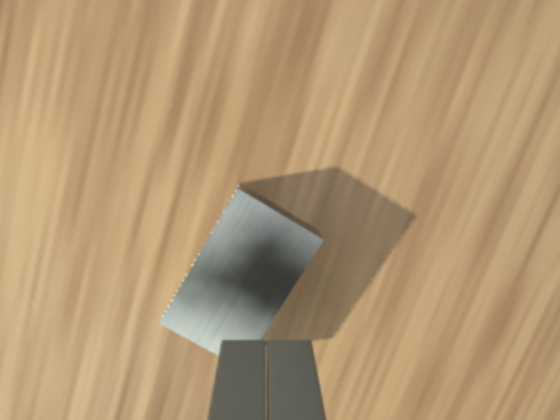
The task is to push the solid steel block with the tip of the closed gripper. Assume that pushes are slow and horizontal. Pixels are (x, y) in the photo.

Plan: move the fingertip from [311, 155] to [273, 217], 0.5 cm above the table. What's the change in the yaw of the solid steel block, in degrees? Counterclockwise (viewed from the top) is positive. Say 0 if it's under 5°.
0
